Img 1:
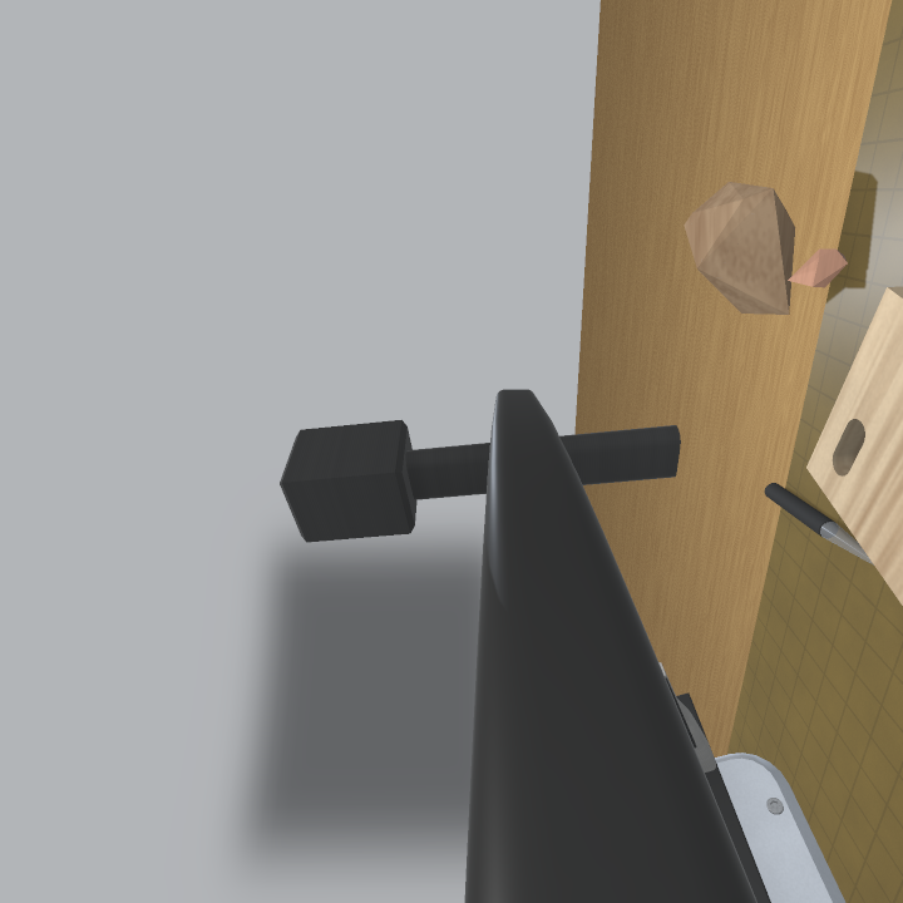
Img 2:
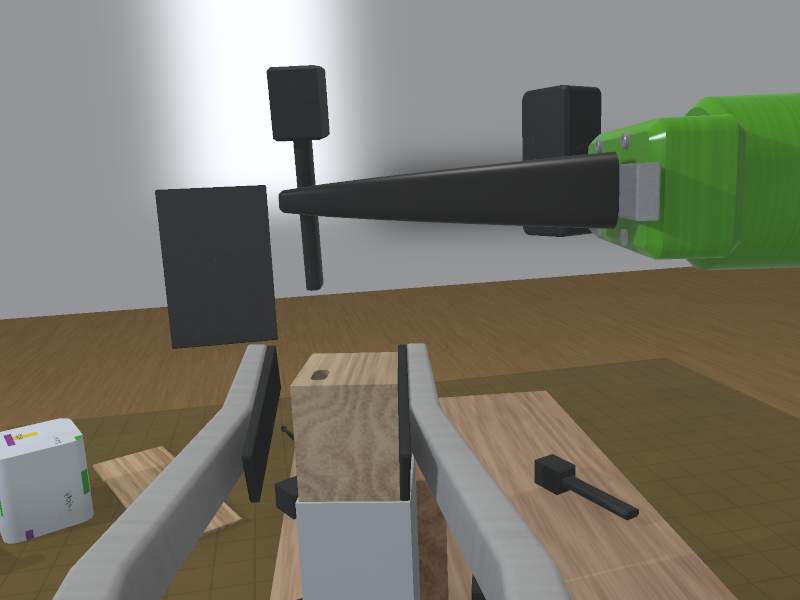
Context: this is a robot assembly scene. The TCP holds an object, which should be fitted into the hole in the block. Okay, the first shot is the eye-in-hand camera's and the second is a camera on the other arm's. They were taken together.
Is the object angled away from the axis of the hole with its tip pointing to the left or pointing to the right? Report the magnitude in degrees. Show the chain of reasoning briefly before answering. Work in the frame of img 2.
Tip at (315, 286)
50 mm back along its center line: (302, 139)
If it were straight, that would be at (305, 138)
The difference has a component of 2.9 px to the left
At about 3.05 px/mm, that's 2.9 / 3.05 = 1.0 mm
Its tail end leans asin(1.0 / 50) = 1° that way, so its tip points to the right
So: Right, 1 degree
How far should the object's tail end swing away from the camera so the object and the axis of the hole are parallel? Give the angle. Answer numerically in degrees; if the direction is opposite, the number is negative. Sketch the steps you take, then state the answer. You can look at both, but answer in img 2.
If it were straight, the object would be seen about 80° from end-on
It's seen about 75° from end-on
Its tail end leans 80 - 75 = 5° nearer to the camera, so its tip points further from the camera
So: 5
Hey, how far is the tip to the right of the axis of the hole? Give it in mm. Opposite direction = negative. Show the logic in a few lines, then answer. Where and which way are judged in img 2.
Tip at (315, 286), hole at (320, 374)
Gap along the axis ≈ 32.2 mm
Pushed straight in, it lands at (320, 374)
Its miss has a component of 0.6 px to the right
Scale that way ≈ 2.82 px/mm
Offset = 0.6 / 2.82 = 0.2 mm
So: 0.2
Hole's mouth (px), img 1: (848, 448)
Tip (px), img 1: (674, 451)
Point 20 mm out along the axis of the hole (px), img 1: (740, 449)
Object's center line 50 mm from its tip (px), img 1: (410, 475)
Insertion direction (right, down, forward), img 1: [1.00, -0.02, -0.01]
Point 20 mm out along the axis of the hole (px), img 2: (316, 320)
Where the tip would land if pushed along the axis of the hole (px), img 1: (848, 448)
